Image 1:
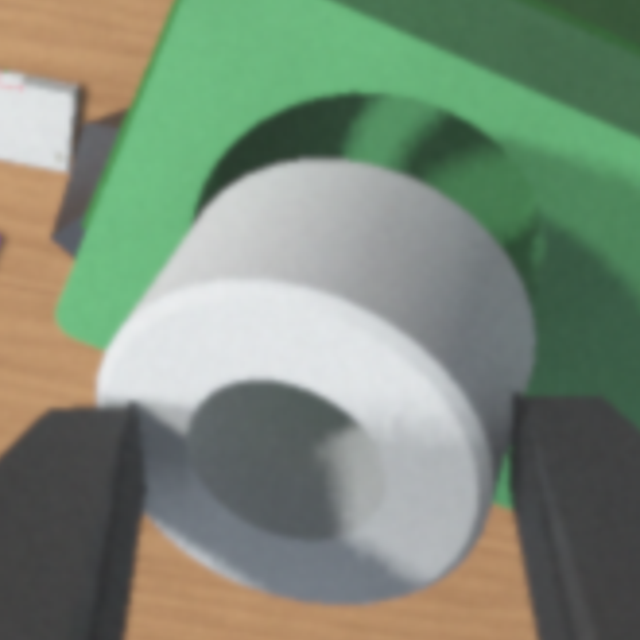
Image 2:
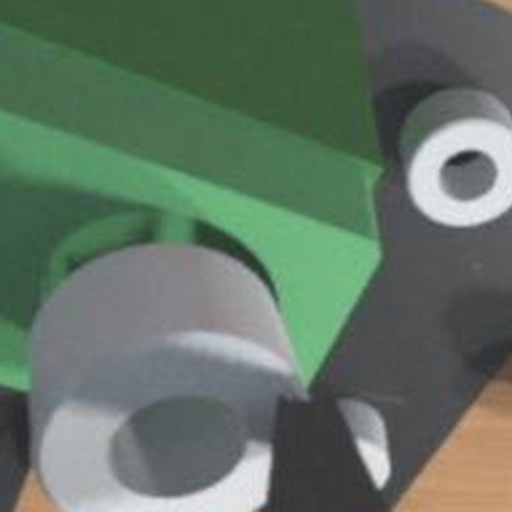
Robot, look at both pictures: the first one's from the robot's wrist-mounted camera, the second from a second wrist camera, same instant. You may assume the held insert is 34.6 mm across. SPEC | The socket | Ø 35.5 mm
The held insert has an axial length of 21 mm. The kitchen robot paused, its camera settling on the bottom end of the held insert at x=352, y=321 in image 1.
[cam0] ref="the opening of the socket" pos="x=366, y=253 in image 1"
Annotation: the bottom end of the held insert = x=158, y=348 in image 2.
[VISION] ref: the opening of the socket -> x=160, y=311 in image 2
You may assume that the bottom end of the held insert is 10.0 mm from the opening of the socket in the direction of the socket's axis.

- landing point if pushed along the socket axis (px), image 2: x=165, y=304
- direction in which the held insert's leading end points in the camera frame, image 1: [0.29, -0.54, 0.79]
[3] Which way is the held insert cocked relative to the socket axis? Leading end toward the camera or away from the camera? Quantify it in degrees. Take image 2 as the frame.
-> 4° away
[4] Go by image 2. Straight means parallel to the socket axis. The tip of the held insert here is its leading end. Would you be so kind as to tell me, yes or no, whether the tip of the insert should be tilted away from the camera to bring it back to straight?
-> No
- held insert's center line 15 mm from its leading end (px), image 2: x=173, y=419
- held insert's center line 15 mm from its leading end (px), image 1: x=304, y=420
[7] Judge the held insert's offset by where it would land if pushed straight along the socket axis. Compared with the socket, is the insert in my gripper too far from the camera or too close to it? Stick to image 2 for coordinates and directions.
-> It's too close to the camera.
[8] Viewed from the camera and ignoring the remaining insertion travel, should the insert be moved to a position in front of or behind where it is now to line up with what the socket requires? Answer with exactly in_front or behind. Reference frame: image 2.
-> behind
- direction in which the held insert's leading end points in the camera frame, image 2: [-0.29, -0.57, 0.77]
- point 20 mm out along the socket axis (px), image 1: x=355, y=373
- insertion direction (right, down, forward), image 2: [-0.08, -0.61, 0.79]
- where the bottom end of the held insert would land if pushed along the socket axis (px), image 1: x=357, y=264
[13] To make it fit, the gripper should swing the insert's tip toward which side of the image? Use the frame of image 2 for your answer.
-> Right
